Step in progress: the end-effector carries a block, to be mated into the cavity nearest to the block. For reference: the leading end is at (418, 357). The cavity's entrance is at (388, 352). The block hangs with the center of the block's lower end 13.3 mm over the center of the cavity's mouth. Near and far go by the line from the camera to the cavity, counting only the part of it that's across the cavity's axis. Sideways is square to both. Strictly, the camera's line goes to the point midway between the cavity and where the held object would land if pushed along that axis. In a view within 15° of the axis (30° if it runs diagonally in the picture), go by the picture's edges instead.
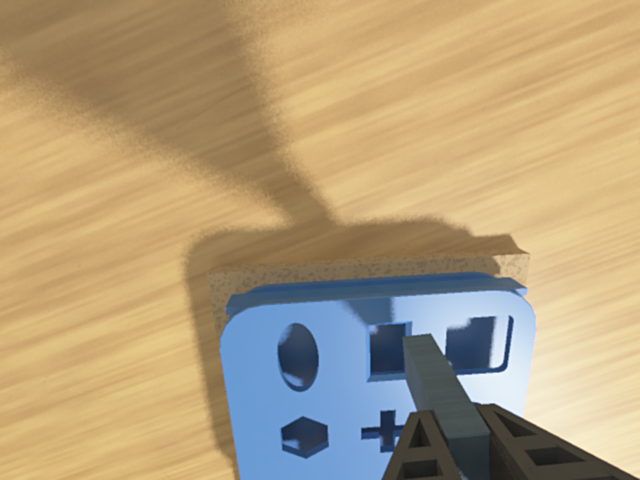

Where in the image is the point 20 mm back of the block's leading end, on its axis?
(438, 402)

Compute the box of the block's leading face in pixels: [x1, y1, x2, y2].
[402, 332, 433, 381]

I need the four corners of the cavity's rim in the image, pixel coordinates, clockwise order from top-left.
(370, 327), (407, 325), (406, 375), (370, 378)

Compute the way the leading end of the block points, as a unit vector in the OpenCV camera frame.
[0.01, -0.27, 0.96]

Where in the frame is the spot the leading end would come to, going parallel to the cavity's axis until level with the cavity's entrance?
(406, 335)

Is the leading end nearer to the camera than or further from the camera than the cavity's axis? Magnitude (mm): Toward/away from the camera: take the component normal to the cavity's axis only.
4.1 mm nearer

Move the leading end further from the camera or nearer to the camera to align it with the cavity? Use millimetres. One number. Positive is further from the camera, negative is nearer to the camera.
4.1

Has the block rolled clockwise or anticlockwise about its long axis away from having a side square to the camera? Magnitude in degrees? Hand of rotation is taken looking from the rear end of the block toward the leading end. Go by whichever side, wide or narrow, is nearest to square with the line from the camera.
18 deg clockwise

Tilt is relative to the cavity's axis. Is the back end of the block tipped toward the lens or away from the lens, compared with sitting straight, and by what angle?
Toward the lens, 2°

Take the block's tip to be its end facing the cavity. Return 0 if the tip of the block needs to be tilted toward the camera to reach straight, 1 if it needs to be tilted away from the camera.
0

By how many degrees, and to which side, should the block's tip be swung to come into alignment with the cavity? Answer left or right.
2 degrees, left

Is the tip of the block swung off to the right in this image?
Yes.

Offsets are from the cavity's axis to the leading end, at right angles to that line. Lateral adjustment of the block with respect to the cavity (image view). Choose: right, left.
Left

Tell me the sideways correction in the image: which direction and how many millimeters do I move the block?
Left, 8.8 mm

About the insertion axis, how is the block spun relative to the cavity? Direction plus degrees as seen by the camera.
CCW 5°

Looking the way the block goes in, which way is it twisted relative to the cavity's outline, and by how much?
Counterclockwise, 5°
